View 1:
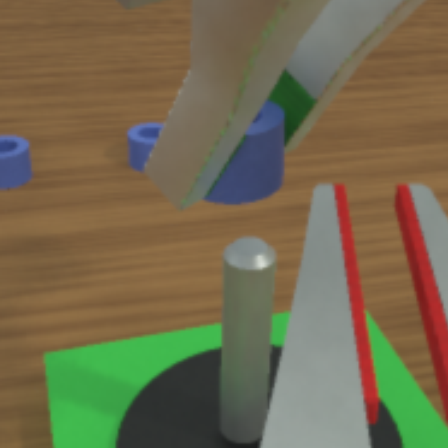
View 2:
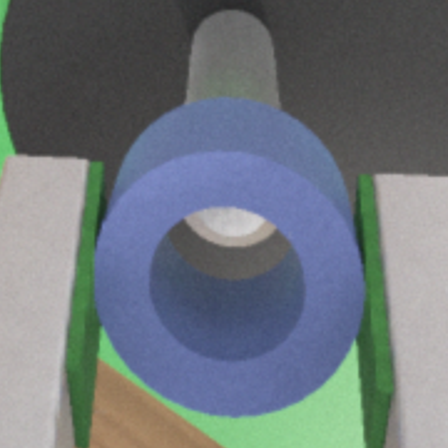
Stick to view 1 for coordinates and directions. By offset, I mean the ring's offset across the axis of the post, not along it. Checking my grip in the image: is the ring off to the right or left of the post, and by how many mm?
Left, 4.1 mm
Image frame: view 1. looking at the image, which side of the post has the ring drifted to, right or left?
left
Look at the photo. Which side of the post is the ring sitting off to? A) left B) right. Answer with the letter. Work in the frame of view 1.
A
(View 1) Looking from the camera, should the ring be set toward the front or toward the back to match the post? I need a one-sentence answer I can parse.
It should be set toward the front.
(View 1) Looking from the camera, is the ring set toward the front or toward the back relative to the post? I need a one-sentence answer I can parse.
It is set toward the back.
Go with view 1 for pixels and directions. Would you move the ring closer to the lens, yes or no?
Yes
